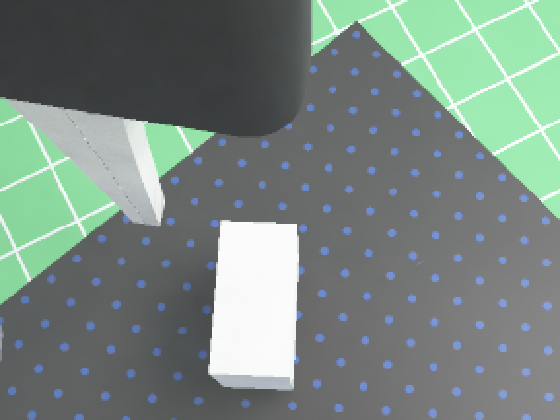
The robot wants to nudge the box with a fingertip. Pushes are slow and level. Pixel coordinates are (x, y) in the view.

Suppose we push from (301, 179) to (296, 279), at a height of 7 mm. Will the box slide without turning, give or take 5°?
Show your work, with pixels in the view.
In the view, it goes mostly down.
The center of mass is at (258, 310). Projected to the push's height, it's at (261, 317).
The push's line passes right of the center of mass.
Pushing down, right of the center of mass, turns it clockwise.
Answer: No
